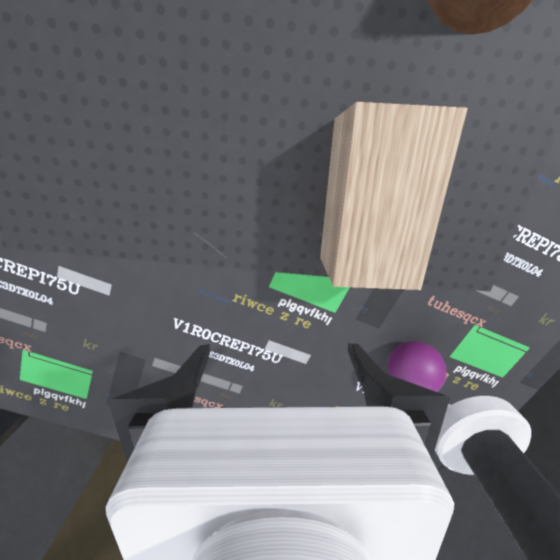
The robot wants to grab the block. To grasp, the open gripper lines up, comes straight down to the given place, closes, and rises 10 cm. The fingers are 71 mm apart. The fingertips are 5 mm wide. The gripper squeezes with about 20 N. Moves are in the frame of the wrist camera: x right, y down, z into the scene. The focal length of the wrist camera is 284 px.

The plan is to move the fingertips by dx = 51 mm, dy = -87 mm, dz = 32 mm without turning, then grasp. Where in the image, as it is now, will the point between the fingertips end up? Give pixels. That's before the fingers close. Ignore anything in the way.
(360, 197)

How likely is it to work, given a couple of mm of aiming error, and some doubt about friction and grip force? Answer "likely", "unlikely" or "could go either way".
unlikely
